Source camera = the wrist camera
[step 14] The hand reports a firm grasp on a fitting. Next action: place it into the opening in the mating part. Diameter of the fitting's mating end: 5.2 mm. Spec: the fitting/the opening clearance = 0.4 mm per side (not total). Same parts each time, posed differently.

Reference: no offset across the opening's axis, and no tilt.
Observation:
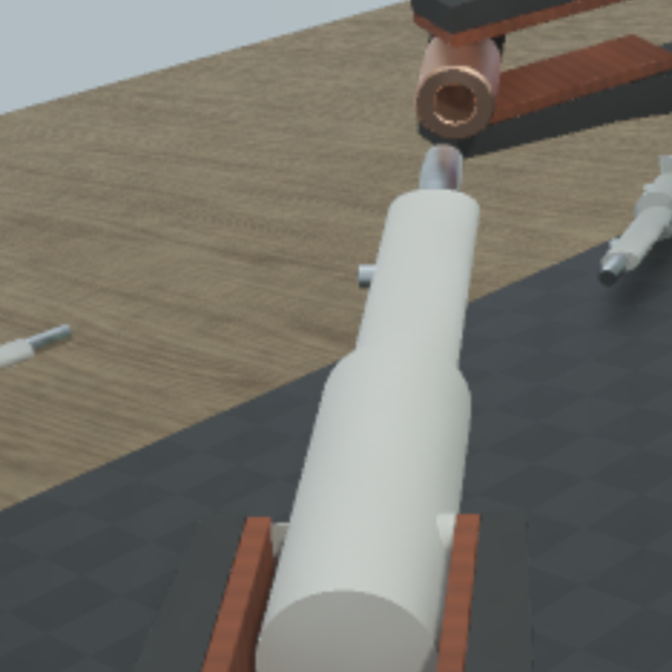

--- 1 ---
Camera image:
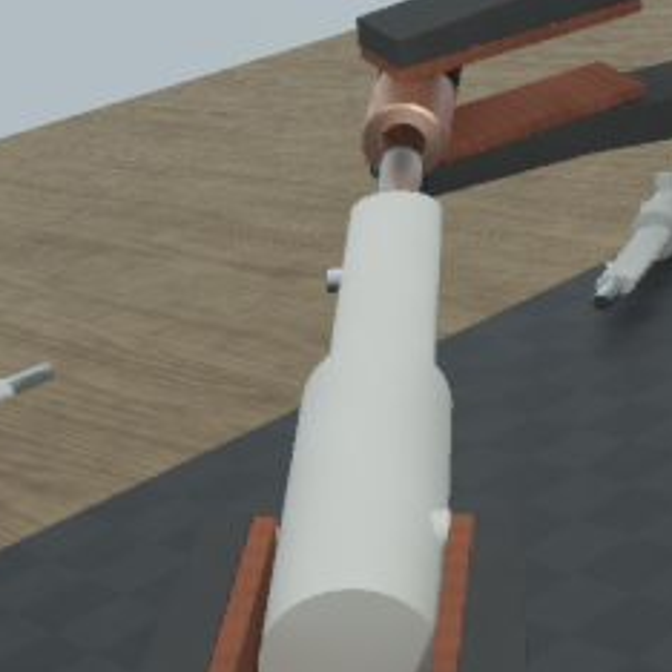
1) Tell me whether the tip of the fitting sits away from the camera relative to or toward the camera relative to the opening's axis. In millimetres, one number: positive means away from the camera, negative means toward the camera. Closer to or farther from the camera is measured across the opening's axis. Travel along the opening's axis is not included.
2

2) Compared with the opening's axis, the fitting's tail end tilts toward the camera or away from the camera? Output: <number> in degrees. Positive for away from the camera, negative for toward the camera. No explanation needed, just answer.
-1

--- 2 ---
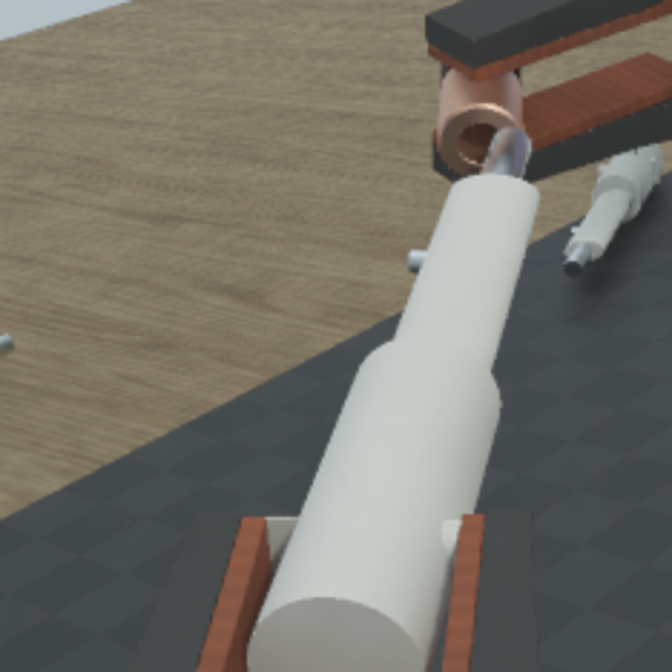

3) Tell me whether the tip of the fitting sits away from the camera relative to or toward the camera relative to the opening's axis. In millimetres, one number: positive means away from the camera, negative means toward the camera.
-2

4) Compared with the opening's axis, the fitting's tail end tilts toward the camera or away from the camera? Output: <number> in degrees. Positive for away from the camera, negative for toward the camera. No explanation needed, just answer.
0

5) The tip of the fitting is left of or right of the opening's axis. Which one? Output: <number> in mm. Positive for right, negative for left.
4
